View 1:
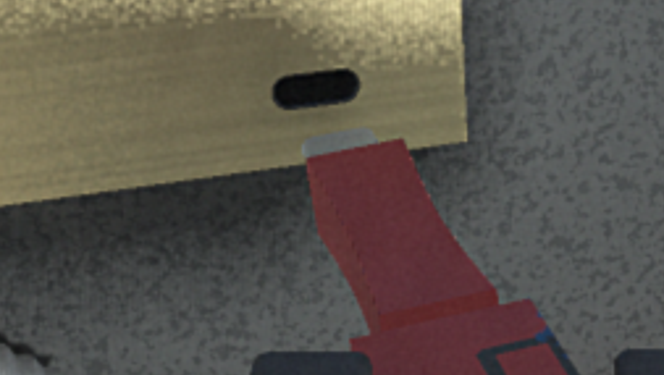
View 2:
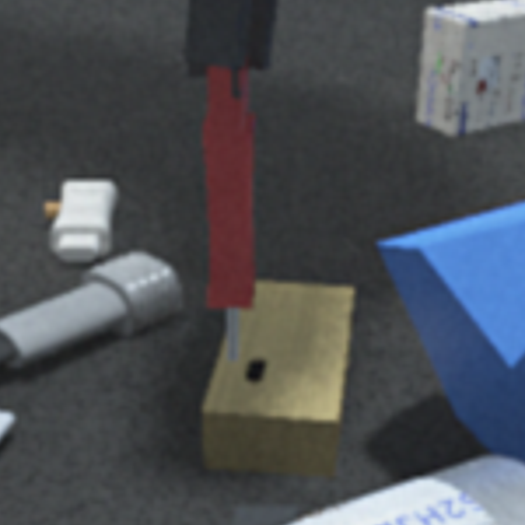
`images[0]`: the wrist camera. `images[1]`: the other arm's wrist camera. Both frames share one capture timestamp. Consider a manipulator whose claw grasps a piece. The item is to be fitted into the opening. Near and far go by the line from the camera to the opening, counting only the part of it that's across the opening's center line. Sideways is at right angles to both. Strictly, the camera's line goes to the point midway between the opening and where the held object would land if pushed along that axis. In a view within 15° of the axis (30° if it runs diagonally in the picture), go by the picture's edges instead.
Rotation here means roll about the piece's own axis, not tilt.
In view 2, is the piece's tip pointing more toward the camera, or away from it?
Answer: away
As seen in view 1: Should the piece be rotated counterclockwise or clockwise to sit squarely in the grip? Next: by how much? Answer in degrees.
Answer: 6 degrees clockwise
